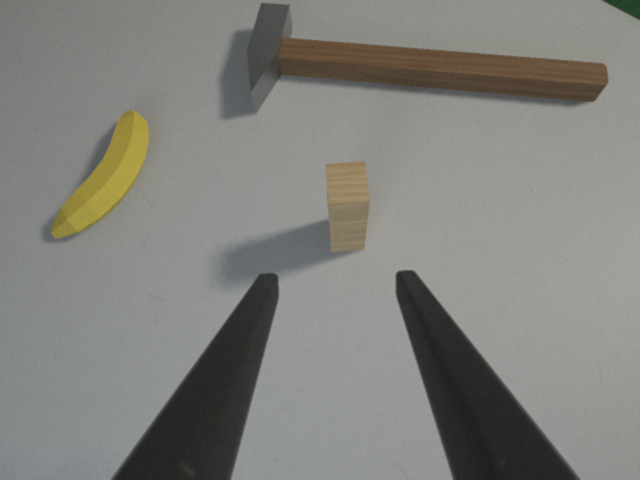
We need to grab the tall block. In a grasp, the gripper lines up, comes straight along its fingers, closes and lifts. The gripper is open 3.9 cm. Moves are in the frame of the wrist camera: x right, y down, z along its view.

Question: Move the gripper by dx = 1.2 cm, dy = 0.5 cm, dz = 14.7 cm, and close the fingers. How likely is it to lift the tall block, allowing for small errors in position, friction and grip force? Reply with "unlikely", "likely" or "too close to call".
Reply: unlikely

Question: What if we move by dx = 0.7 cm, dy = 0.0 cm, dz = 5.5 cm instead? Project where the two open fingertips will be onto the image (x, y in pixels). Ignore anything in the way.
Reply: (305, 273) and (391, 271)

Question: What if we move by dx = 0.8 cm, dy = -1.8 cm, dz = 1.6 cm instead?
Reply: (303, 233) and (408, 231)

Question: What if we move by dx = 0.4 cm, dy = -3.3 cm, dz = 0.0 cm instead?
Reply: (292, 186) and (408, 183)
